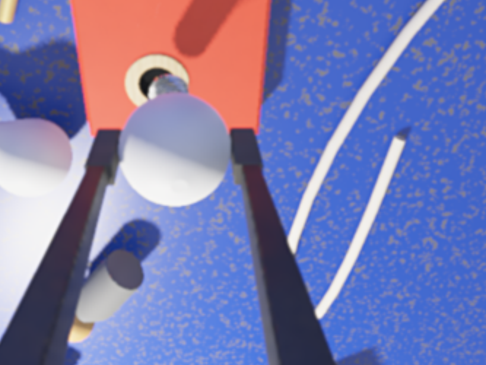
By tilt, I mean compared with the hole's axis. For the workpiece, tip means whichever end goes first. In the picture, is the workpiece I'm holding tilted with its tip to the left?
Yes
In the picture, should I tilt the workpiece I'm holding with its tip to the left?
No
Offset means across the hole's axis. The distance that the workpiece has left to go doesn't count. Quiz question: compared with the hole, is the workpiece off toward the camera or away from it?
Toward it
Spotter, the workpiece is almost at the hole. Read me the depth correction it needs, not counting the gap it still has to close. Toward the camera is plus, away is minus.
-3.9 mm
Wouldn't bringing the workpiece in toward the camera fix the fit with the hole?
No
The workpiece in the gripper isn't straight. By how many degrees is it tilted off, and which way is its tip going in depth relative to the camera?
3°, tip toward the camera
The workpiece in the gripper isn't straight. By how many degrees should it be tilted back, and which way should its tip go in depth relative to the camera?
3°, tip away from the camera
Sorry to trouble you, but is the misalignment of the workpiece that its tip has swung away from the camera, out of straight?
No
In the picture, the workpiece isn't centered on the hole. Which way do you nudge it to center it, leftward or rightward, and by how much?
Leftward, 5.5 mm
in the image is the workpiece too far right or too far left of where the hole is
too far right
